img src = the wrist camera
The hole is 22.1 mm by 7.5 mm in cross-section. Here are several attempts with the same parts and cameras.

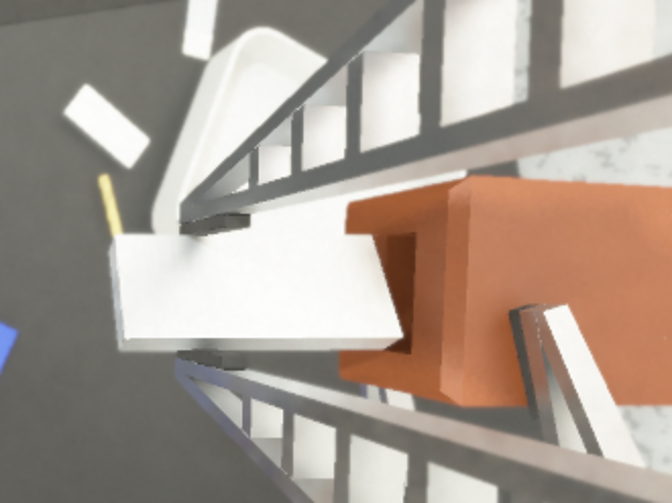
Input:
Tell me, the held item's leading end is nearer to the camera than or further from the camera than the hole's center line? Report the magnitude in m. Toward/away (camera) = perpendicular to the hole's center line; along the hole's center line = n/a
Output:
0.0000 m
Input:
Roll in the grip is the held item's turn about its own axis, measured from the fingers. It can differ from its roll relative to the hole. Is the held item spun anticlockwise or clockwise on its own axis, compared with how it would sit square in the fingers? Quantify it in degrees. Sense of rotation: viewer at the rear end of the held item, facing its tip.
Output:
Anticlockwise, 27 degrees
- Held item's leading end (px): (378, 291)

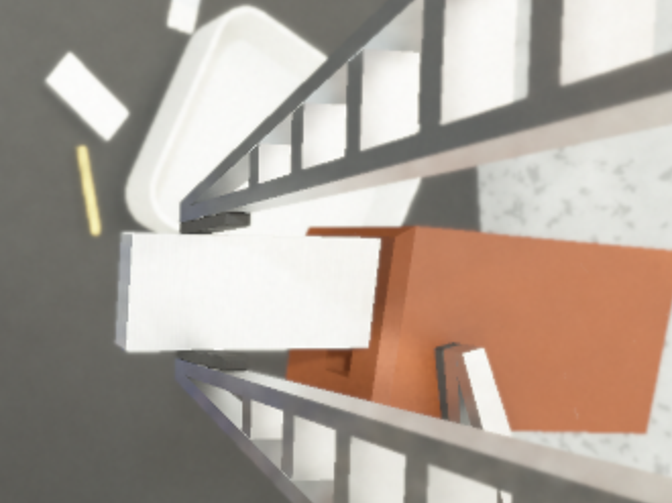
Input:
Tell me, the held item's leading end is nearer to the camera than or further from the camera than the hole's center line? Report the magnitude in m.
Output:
Nearer, 0.0075 m
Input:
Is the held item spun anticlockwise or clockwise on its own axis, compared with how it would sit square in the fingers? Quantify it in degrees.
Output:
Clockwise, 7 degrees
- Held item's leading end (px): (363, 291)

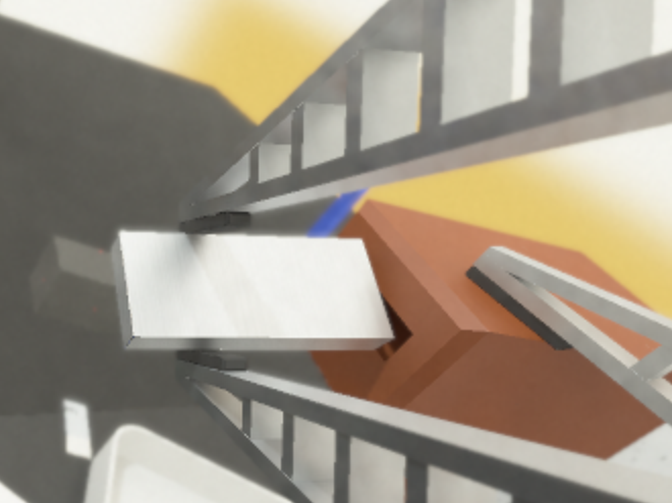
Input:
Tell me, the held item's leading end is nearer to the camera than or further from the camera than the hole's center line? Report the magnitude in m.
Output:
Nearer, 0.0007 m
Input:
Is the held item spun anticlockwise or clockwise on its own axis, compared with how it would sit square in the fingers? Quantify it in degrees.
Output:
Anticlockwise, 27 degrees
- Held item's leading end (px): (368, 294)
